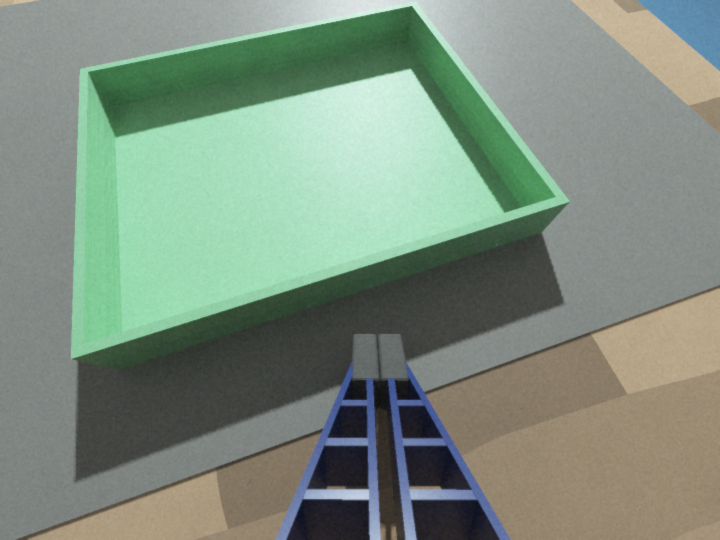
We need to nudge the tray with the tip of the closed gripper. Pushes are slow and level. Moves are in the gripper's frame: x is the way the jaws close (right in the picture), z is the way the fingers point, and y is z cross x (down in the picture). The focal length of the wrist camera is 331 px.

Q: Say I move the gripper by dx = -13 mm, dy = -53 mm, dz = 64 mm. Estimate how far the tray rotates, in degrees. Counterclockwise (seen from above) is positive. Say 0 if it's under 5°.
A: 7
